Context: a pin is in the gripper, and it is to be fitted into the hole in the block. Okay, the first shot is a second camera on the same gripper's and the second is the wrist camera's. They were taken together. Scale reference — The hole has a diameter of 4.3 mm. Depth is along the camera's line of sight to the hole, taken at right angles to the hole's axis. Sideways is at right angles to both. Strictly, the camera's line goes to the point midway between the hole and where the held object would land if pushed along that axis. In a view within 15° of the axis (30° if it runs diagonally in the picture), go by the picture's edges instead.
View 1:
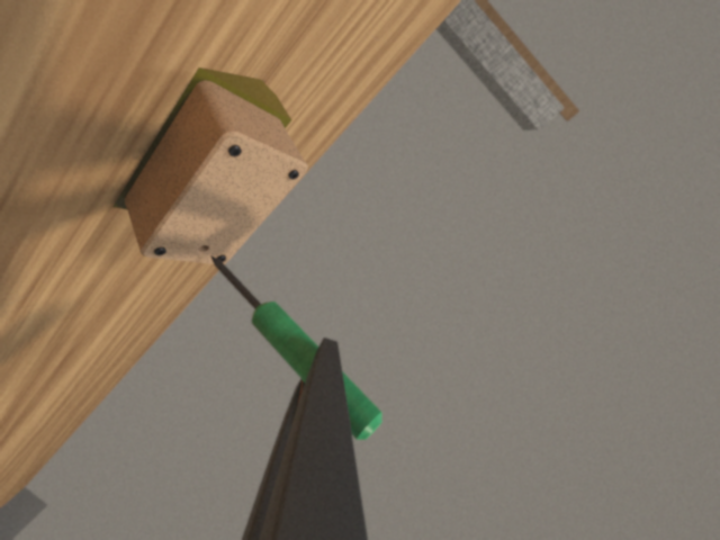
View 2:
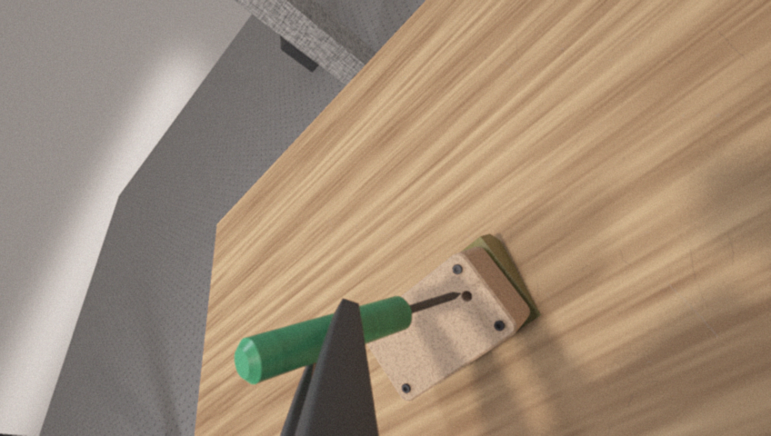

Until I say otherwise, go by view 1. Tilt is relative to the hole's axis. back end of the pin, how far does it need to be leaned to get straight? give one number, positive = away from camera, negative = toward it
+4.6°

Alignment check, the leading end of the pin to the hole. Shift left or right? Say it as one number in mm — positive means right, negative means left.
-1.6

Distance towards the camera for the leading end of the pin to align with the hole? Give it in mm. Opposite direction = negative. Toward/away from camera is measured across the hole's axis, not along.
+1.4

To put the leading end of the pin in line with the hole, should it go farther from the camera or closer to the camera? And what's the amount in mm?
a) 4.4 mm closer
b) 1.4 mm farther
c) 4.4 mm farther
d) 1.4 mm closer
d

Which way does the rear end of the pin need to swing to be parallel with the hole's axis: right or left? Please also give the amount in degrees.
Left, 16.3°
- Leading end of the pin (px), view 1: [211, 256]
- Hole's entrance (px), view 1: [203, 249]
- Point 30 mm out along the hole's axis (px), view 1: [228, 313]
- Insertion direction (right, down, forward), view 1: [-0.47, -0.79, 0.40]
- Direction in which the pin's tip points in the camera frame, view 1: [-0.70, -0.62, 0.35]
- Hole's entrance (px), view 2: [466, 296]
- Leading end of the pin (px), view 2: [460, 293]
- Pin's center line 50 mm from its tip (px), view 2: [363, 324]
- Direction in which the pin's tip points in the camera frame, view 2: [0.70, -0.07, 0.71]
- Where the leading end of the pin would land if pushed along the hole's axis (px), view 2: [463, 291]
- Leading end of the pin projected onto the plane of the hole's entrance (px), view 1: [208, 249]

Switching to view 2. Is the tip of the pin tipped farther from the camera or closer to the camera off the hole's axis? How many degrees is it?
Closer, 15.1°

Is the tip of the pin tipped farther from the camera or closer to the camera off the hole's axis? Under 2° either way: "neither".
Closer
